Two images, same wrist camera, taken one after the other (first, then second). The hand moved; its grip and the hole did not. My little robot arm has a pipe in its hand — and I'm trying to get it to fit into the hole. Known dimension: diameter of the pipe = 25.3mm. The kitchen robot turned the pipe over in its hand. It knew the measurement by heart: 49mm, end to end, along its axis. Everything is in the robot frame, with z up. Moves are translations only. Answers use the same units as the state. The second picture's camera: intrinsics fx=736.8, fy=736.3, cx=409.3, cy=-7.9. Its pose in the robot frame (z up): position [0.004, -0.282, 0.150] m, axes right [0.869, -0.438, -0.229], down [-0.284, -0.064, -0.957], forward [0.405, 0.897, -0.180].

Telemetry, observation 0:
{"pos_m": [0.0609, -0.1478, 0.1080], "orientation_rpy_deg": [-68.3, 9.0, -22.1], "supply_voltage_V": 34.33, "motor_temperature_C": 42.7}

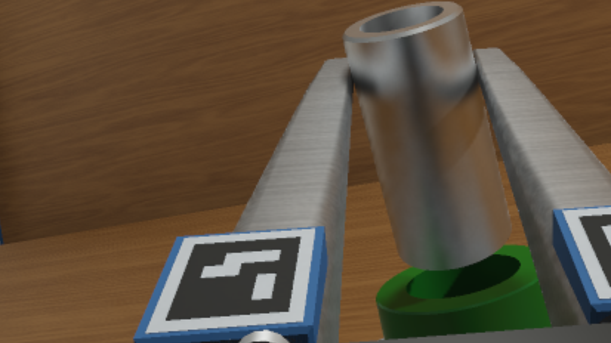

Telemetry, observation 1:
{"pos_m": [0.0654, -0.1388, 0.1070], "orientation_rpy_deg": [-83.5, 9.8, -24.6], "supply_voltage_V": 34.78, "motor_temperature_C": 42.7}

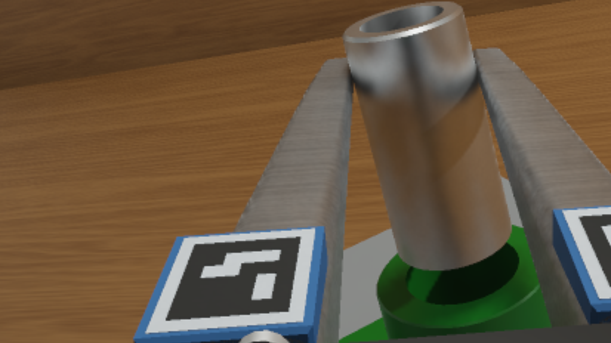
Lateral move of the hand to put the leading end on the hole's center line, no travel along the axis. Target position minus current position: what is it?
[0.0008, 0.0019, 0.0000]
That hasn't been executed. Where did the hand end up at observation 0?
[0.0609, -0.1478, 0.1080]
